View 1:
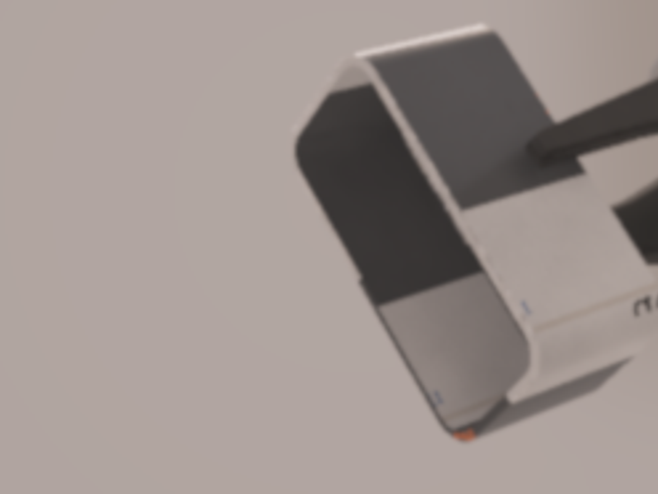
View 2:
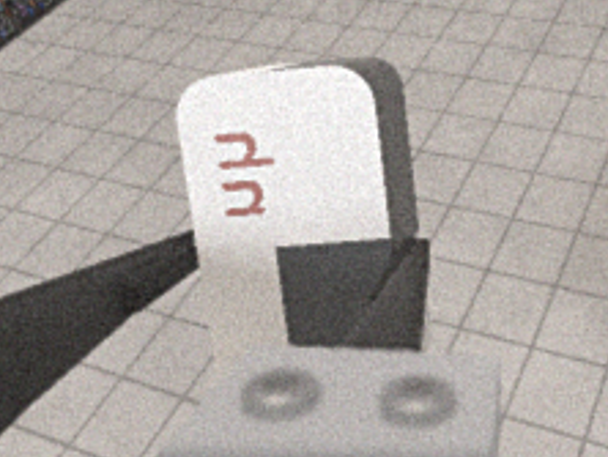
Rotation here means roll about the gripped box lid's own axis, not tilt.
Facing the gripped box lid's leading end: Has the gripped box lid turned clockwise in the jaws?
Yes

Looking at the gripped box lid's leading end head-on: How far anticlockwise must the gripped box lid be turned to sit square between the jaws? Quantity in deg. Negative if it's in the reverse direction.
+7.0

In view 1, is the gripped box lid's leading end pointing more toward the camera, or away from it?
Toward

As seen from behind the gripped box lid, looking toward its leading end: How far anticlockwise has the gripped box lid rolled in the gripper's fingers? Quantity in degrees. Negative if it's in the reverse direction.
+7.0
